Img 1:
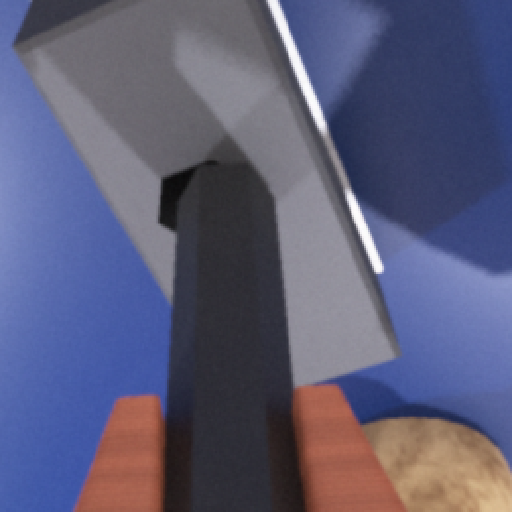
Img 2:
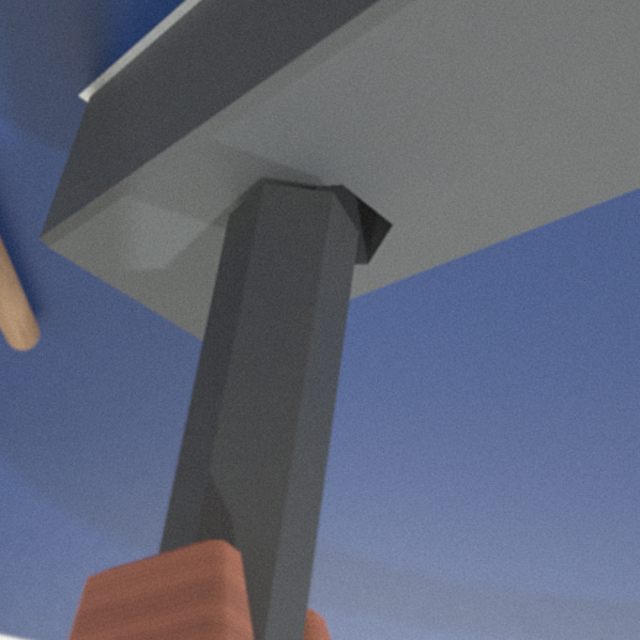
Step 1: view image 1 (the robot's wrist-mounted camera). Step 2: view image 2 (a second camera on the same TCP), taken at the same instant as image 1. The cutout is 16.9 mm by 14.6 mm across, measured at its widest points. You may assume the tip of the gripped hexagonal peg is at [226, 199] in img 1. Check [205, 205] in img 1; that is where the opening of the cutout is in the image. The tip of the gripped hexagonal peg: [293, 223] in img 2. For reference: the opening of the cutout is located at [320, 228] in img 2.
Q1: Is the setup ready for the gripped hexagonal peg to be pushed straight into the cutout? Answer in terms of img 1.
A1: Not yet. Roll the gripped hexagonal peg 20° anticlockwise, as seen from its back end. Move the gripped hexagonal peg 0.0032 m to the left and 0.0017 m further from the camera. Then guide it straight in.
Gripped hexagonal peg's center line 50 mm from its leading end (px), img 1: [232, 475]
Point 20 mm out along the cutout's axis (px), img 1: [209, 287]
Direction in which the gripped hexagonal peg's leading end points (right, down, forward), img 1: [0.03, -0.62, 0.79]
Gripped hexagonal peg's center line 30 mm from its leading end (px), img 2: [251, 465]
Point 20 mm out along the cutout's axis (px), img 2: [289, 378]
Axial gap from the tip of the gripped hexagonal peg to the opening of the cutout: 0.0014 m
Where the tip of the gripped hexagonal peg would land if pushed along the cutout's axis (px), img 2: [295, 213]
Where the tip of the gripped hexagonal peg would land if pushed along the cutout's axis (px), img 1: [225, 194]
